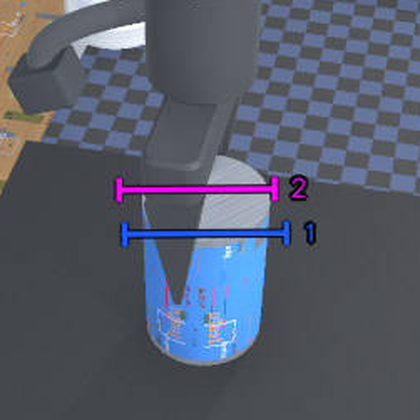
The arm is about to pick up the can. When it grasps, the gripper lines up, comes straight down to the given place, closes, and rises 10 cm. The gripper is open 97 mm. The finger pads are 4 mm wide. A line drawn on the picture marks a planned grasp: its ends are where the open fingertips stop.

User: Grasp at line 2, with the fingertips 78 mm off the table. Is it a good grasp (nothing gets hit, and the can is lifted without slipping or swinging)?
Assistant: No.
